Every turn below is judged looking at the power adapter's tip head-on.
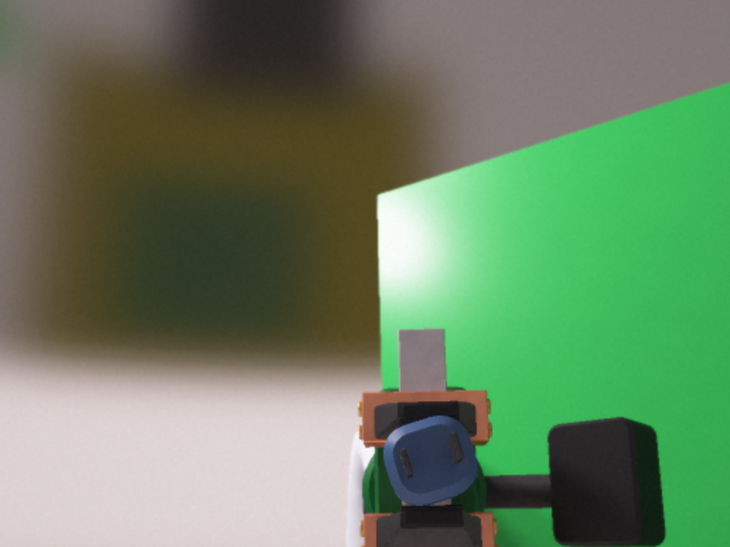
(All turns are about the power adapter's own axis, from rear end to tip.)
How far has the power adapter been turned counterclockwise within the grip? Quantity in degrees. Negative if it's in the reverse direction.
+16.3
